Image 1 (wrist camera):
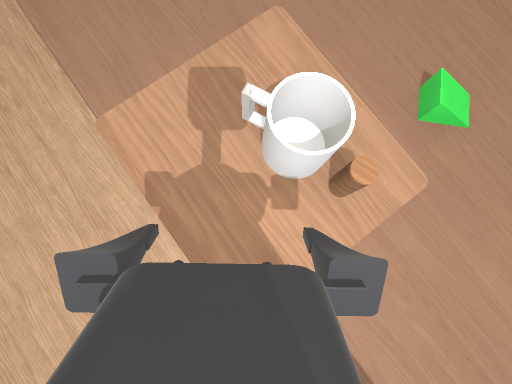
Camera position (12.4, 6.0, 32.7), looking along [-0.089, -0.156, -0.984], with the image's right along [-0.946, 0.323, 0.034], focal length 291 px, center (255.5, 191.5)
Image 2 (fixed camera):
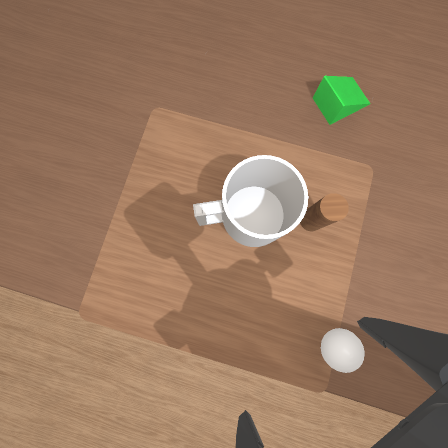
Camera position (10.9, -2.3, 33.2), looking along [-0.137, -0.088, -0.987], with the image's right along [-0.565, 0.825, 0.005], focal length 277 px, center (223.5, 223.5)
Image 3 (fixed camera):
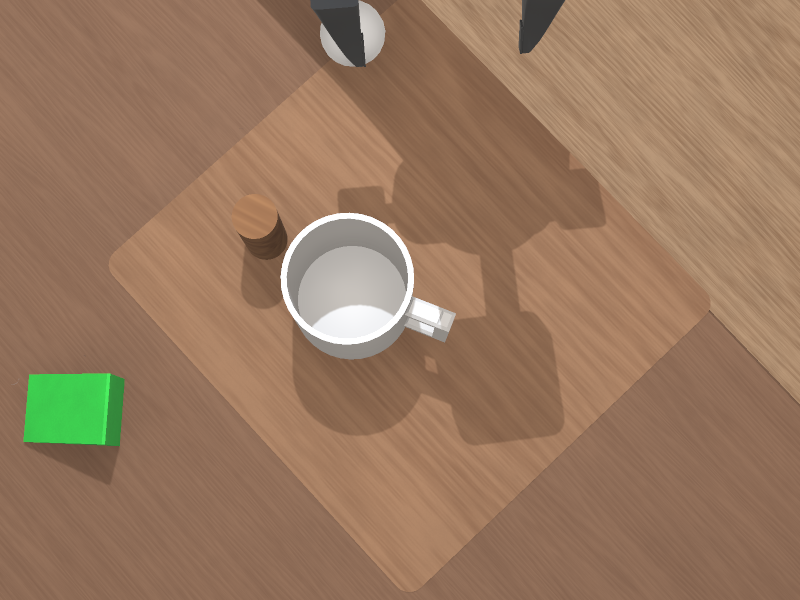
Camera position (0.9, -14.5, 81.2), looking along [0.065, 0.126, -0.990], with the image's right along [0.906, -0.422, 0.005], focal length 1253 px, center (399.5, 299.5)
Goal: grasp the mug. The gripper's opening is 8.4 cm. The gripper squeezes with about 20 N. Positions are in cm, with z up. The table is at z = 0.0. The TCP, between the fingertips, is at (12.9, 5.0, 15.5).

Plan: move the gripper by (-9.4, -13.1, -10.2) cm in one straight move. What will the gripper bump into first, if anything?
The mug

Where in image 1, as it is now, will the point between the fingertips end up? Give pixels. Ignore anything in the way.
(284, 83)

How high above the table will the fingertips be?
5.3 cm

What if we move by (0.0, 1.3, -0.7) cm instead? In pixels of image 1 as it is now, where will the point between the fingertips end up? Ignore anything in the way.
(238, 252)

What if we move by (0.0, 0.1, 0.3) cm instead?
(231, 231)

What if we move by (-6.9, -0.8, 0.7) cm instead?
(338, 178)

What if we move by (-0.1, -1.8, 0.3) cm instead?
(223, 199)
